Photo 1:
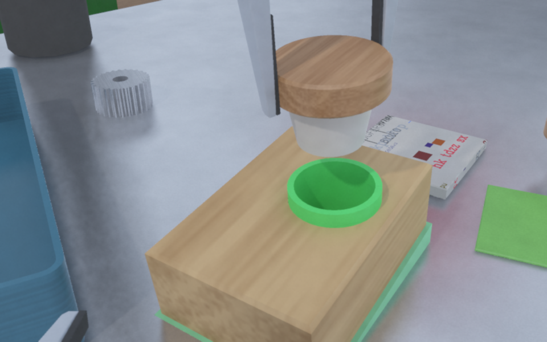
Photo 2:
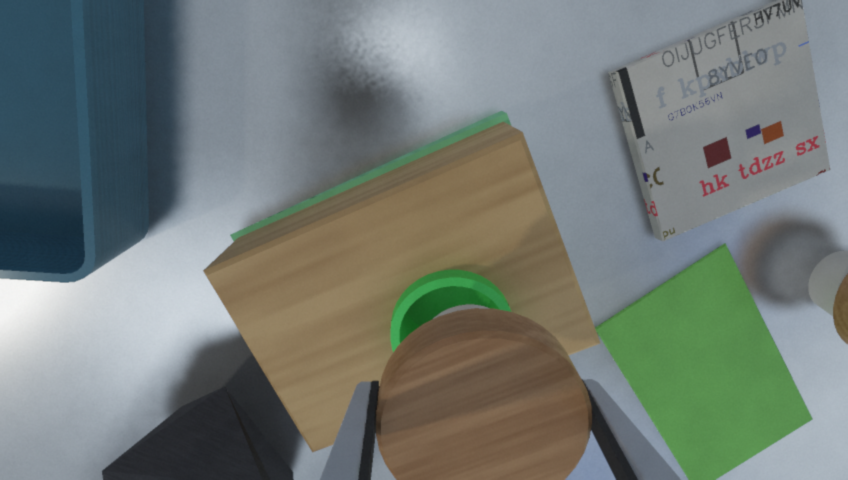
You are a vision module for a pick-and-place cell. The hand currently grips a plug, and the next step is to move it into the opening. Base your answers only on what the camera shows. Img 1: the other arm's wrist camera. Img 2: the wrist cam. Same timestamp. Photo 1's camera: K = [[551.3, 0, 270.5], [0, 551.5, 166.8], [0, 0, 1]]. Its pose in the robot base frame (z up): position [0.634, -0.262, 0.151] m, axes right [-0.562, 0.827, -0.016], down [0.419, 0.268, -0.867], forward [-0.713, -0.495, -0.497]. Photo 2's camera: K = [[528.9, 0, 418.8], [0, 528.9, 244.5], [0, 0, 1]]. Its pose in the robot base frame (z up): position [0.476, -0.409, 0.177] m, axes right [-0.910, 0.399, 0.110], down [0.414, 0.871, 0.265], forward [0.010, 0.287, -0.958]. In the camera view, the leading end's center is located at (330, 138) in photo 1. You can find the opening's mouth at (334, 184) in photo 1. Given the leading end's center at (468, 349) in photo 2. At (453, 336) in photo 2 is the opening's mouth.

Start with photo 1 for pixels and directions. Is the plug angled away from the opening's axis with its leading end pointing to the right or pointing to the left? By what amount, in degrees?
0°
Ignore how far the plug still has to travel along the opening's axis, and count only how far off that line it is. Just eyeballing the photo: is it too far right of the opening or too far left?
It's too far left.
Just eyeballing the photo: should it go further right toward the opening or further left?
It should go further right.
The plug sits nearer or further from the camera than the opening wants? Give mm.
Further, 5 mm.
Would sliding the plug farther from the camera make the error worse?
Yes
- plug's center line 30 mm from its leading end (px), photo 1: (328, 60)
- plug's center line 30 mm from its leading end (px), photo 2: (483, 428)
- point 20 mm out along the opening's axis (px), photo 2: (459, 375)
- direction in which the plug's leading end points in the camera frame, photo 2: [-0.01, -0.31, 0.95]
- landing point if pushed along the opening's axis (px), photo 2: (462, 319)
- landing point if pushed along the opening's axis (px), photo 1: (331, 175)
